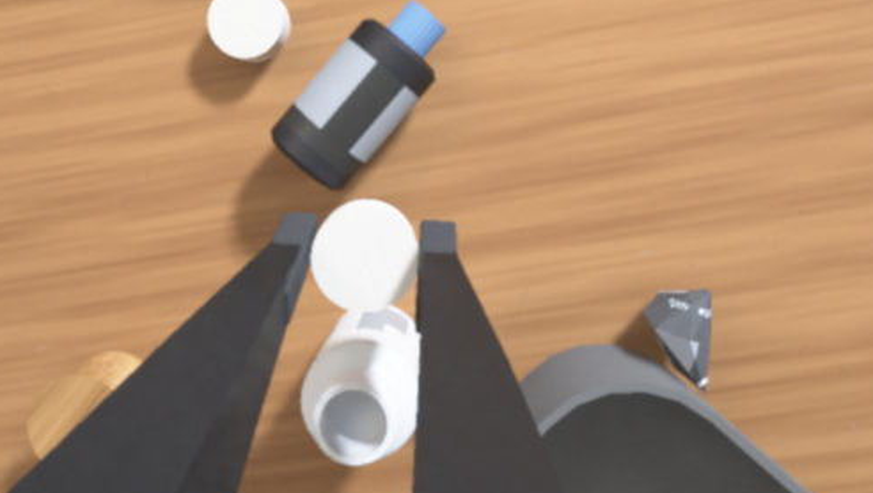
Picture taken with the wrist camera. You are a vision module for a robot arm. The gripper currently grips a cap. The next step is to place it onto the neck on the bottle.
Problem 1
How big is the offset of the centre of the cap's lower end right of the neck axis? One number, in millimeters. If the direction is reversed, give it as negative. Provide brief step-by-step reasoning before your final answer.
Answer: Leading end at (366, 249), neck at (353, 424)
Gap along the axis ≈ 2.7 mm
Pushed straight on, it lands at (367, 248)
Its miss has a component of 13.5 px right
Scale that way ≈ 4.08 px/mm
Offset = 13.5 / 4.08 = 3.3 mm
=> 3.3
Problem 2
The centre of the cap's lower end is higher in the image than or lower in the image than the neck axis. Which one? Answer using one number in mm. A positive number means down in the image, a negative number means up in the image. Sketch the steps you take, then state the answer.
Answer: Leading end at (366, 249), neck at (353, 424)
Gap along the axis ≈ 2.7 mm
Pushed straight on, it lands at (367, 248)
Its miss has a component of 176.5 px up in the image
Scale that way ≈ 4.09 px/mm
Offset = 176.5 / 4.09 = 43.2 mm
=> -43.2
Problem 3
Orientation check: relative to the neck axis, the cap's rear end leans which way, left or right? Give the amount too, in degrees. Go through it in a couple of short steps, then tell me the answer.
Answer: Leading end at (366, 249)
10 mm back along its center line: (365, 256)
If it were straight, that would be at (362, 255)
The difference has a component of 3.1 px right
At about 4.38 px/mm, that's 3.1 / 4.38 = 0.7 mm
Its rear end leans asin(0.7 / 10) = 4° that way, so its leading end points left
=> 4° right
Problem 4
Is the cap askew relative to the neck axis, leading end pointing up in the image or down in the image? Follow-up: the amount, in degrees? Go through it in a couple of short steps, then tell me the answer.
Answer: Leading end at (366, 249)
10 mm back along its center line: (365, 256)
If it were straight, that would be at (362, 255)
The difference has a component of 0.9 px down in the image
At about 4.39 px/mm, that's 0.9 / 4.39 = 0.2 mm
Its rear end leans asin(0.2 / 10) = 1° that way, so its leading end points up in the image
=> 1° up
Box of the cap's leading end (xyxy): [316, 200, 415, 298]
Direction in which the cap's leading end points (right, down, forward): [0.01, -0.03, 1.00]
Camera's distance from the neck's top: 20.1 cm
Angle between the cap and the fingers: 18°
